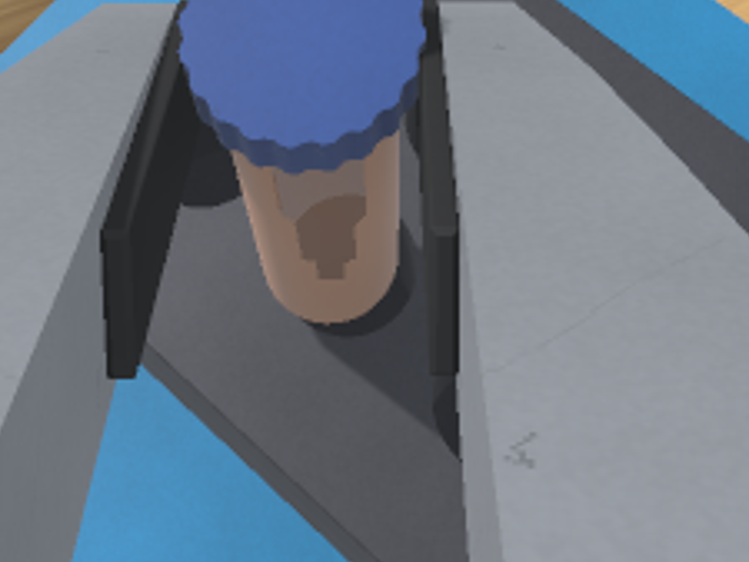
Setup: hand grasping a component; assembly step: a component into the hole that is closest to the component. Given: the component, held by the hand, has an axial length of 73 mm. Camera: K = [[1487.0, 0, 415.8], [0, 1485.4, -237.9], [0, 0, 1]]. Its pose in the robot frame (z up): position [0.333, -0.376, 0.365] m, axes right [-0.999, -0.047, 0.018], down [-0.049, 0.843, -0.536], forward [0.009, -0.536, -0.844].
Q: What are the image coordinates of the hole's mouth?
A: x=348, y=264
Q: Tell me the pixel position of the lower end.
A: x=330, y=255
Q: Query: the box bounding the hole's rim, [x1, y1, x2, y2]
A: [279, 194, 417, 337]
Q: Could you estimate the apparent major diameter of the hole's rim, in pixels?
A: 143 px
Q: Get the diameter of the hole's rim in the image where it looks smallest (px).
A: 138 px
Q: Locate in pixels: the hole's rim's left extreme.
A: x=279, y=263
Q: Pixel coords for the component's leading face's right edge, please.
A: x=391, y=255
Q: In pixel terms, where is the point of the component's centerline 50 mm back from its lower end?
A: x=313, y=119
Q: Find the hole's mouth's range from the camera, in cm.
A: 21.0 cm
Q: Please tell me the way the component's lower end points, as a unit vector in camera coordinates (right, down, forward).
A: [-0.01, 0.55, 0.83]
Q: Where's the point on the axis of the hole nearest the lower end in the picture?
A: x=347, y=253
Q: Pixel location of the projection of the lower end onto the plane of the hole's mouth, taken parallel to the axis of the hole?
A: x=331, y=266
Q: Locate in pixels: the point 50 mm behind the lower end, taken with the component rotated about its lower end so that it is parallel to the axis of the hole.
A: x=315, y=129
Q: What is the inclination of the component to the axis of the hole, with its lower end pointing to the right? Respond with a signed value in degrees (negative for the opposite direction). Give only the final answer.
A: 0.3
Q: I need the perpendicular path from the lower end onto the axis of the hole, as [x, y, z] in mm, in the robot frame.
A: [-2.2, -0.4, 0.0]
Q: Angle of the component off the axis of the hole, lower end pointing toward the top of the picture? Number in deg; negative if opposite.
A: -1.2
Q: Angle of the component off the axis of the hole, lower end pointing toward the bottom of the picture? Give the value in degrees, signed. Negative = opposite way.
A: 1.2
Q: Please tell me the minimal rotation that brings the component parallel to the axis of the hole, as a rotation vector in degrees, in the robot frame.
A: [-1, 0, 0]
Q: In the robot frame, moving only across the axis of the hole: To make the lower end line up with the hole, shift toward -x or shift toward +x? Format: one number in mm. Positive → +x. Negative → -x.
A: -2.2
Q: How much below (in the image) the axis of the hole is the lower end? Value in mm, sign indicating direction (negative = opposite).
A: 0.3
